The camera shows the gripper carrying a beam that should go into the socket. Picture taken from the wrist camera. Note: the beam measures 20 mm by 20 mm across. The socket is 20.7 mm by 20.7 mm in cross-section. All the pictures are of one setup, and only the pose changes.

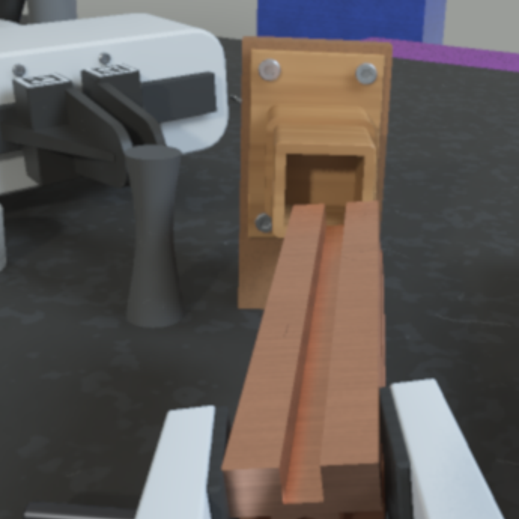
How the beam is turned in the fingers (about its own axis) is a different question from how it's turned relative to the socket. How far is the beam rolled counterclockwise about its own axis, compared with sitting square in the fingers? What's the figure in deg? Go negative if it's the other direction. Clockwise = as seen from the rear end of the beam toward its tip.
0
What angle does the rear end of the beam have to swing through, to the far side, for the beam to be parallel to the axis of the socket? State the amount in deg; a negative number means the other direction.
0
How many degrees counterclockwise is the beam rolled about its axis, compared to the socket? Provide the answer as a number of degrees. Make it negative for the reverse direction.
+7
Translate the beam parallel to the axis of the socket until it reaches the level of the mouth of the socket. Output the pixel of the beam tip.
(331, 208)

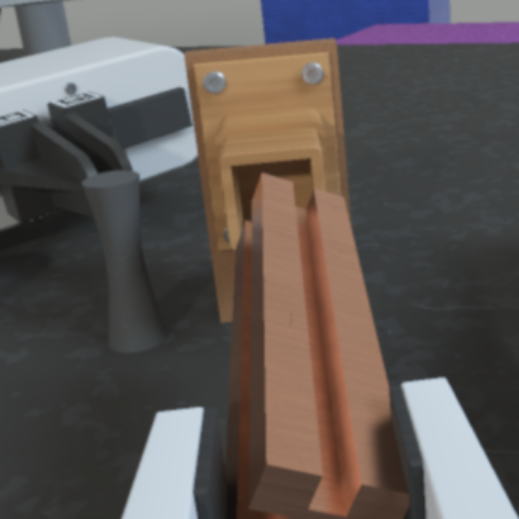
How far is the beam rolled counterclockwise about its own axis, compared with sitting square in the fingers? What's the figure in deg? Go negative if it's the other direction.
-24
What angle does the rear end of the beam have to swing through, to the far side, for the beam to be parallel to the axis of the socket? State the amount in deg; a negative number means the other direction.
-6
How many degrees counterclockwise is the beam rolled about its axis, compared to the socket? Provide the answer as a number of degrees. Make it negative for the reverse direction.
-24
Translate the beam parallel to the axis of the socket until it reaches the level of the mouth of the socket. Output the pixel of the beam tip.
(287, 191)

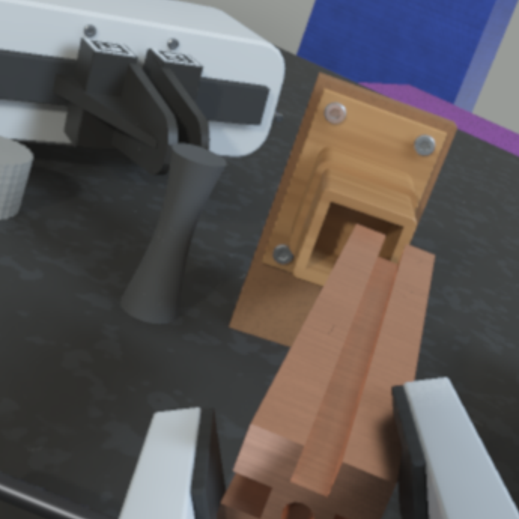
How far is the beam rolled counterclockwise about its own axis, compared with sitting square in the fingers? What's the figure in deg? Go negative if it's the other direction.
-25
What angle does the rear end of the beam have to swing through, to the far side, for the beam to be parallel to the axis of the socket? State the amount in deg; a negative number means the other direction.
+4
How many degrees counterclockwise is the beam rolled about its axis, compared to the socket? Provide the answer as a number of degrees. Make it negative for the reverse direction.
0
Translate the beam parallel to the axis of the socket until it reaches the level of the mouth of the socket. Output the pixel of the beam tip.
(376, 244)

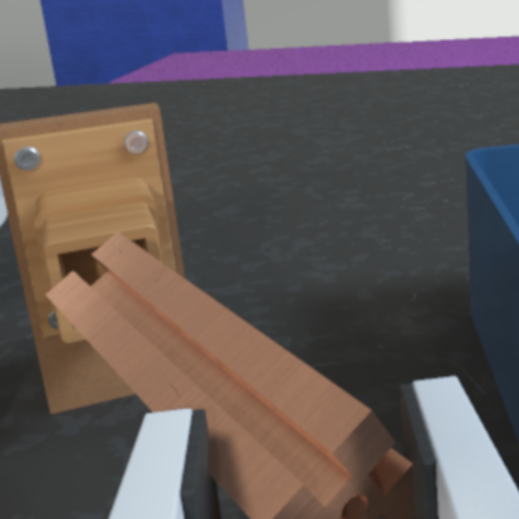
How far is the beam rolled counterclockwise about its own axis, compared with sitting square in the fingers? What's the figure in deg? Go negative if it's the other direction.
+29
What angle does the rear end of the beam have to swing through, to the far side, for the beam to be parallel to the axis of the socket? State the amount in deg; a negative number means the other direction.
0
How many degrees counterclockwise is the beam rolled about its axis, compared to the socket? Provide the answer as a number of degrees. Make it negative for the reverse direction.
+29
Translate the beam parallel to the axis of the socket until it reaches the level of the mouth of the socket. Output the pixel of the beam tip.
(105, 265)

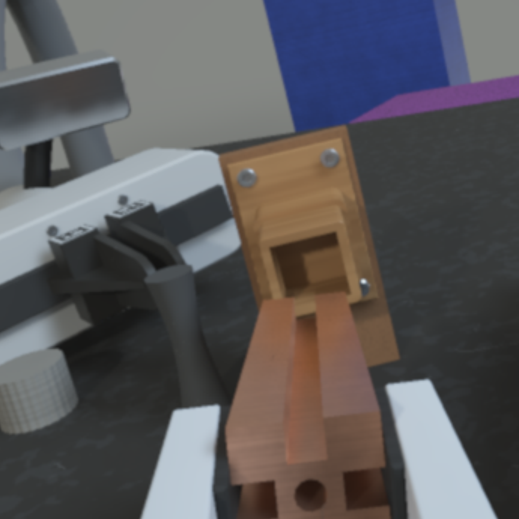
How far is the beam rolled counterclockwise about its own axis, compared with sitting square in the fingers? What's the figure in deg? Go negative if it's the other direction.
0
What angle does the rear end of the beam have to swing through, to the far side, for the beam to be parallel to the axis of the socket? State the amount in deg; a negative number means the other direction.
+10
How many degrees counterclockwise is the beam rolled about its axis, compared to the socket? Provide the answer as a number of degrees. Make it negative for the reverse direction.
-8
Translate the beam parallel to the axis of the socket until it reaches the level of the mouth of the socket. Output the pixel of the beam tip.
(303, 273)

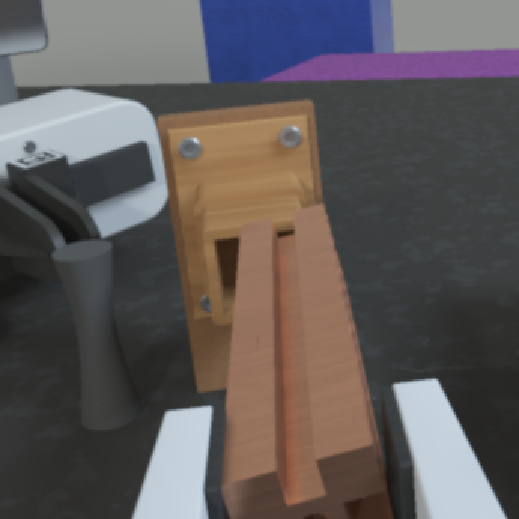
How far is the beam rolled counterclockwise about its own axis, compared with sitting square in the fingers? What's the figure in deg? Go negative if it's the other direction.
+9
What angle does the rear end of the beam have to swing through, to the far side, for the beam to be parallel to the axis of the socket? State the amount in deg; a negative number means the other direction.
-1
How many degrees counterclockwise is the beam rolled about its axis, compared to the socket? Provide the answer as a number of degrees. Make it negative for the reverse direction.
+9
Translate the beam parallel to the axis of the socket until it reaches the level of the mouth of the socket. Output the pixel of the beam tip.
(288, 235)

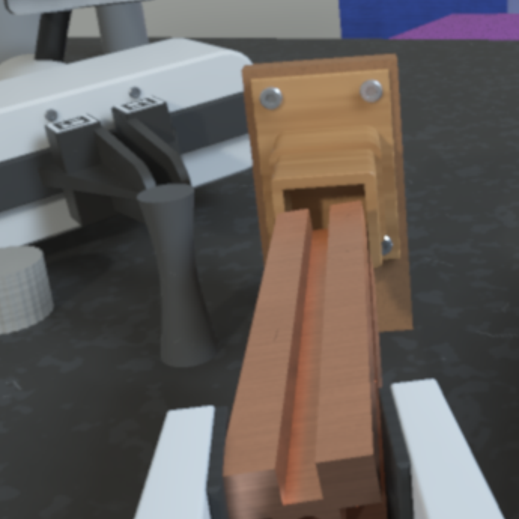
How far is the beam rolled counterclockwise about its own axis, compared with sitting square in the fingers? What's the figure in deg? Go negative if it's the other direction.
+5
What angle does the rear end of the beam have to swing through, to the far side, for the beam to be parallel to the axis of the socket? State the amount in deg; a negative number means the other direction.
0
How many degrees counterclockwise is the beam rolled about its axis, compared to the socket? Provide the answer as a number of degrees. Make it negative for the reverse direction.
+5
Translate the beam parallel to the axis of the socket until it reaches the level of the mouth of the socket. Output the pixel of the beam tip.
(327, 224)

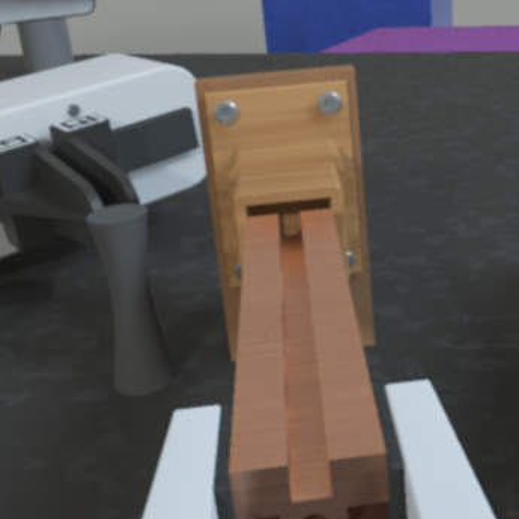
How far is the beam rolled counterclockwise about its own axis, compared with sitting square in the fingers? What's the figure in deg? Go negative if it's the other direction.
0
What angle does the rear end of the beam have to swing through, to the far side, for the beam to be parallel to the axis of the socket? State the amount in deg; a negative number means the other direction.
0
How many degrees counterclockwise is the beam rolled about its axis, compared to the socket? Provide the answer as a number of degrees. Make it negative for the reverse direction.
0
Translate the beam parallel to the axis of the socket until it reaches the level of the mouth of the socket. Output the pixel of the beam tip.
(292, 241)
